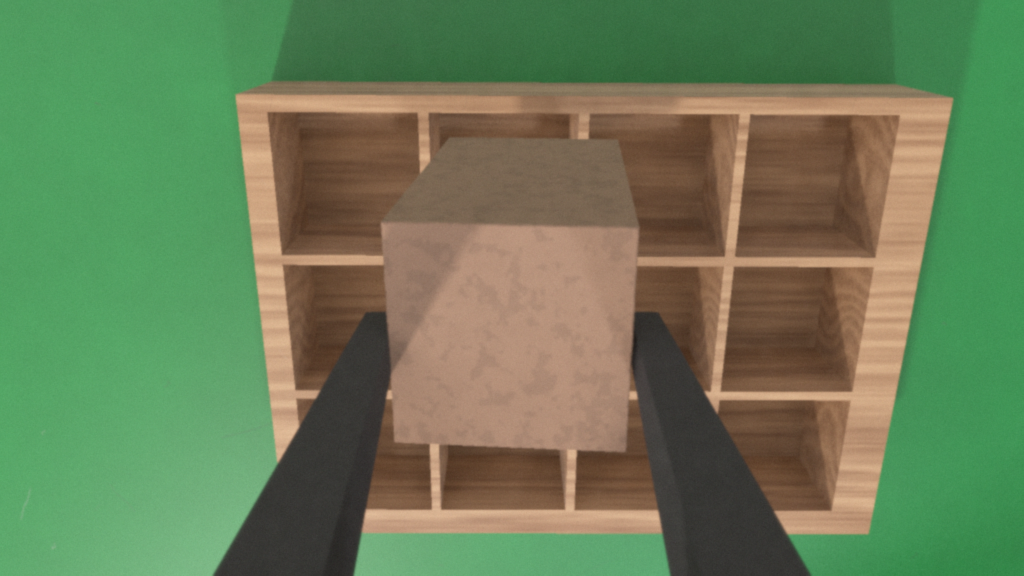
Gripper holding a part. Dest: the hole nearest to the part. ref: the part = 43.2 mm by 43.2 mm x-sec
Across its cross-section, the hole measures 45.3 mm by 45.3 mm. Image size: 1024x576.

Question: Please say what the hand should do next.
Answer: Swing the part's back end 5° right, pivoting on its leading end. Shift the part 8.0 mm left. Then guide it straight in.

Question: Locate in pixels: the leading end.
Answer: (532, 219)

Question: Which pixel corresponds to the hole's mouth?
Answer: (503, 186)

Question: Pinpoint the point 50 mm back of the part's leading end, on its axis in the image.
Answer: (519, 286)

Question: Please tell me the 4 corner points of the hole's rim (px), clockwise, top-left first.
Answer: (428, 112), (579, 113), (574, 256), (432, 256)

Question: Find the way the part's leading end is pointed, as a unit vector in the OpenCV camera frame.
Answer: [0.08, -0.36, 0.93]

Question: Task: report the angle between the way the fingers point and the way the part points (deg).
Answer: 11°

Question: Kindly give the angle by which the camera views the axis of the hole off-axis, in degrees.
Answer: 13°

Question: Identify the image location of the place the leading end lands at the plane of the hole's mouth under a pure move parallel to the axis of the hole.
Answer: (529, 187)

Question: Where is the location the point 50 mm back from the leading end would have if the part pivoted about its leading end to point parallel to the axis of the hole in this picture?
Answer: (538, 283)
